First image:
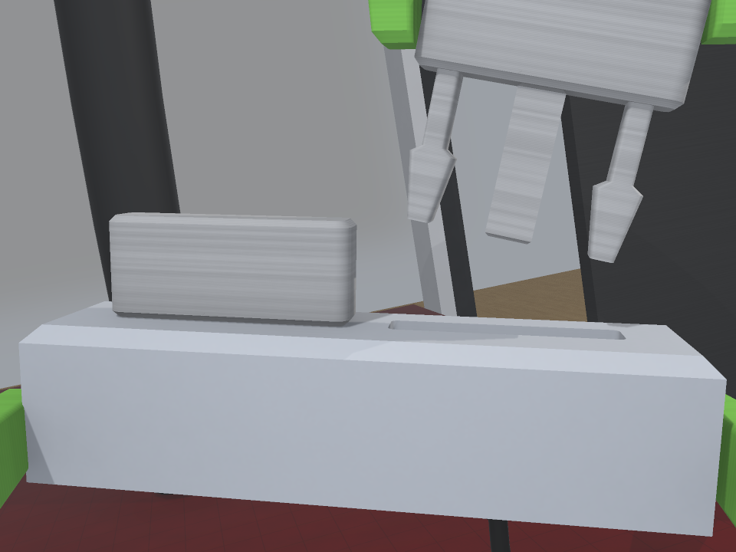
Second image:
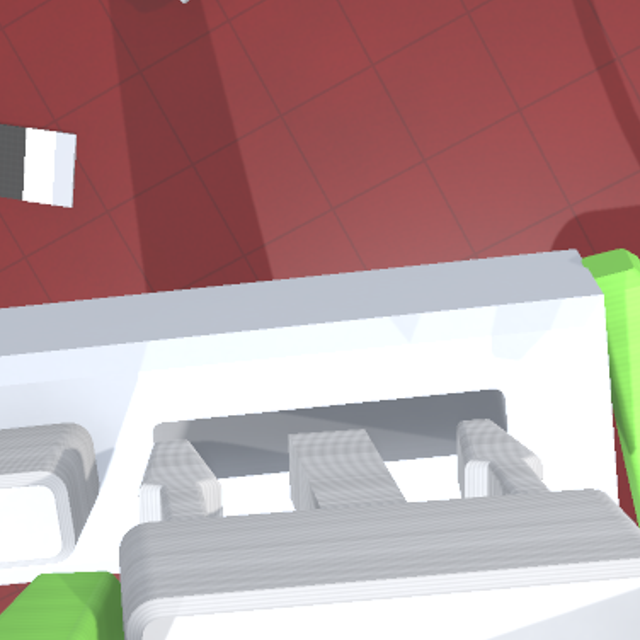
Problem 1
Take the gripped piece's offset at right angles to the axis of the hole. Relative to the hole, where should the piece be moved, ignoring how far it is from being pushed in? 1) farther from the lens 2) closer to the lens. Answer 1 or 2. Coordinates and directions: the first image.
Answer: 2
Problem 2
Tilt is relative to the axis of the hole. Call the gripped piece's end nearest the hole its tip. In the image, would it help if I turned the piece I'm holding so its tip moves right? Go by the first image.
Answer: Yes
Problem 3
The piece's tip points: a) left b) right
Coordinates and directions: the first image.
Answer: a
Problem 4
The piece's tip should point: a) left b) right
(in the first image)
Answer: b
